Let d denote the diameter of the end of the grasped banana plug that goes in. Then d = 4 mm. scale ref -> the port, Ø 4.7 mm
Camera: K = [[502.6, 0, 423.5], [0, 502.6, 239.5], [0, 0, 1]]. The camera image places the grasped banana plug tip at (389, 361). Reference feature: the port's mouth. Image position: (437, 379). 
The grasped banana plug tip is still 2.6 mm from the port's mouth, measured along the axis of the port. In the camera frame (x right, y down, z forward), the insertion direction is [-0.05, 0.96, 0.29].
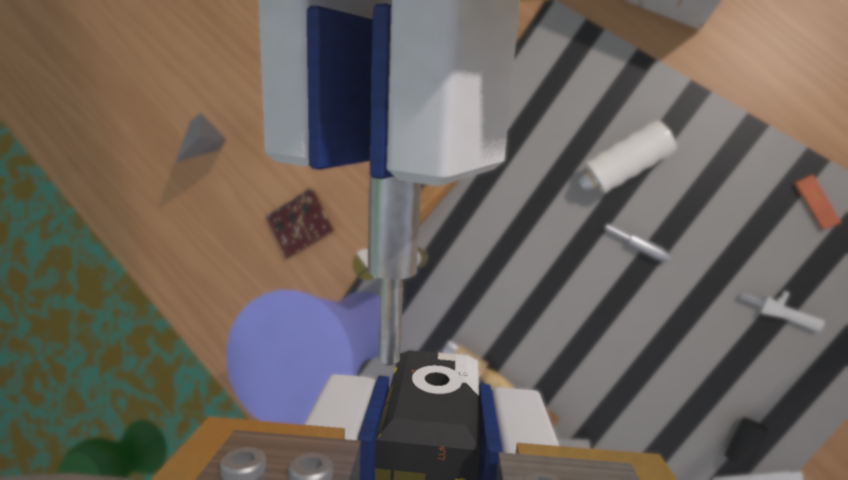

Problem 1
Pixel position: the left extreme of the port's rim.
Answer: (424, 378)

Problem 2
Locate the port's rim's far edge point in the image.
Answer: (436, 372)

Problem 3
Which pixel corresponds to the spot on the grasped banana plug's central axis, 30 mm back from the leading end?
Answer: (394, 203)

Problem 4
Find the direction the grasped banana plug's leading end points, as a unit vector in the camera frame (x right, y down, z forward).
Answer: [-0.05, 0.96, 0.29]

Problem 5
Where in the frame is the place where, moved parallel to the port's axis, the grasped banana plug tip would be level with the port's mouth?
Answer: (388, 373)

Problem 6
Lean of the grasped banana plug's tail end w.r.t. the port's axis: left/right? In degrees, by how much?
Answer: 0°

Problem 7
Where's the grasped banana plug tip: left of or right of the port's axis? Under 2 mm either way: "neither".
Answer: left

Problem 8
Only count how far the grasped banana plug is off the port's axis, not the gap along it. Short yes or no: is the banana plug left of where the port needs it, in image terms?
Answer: Yes
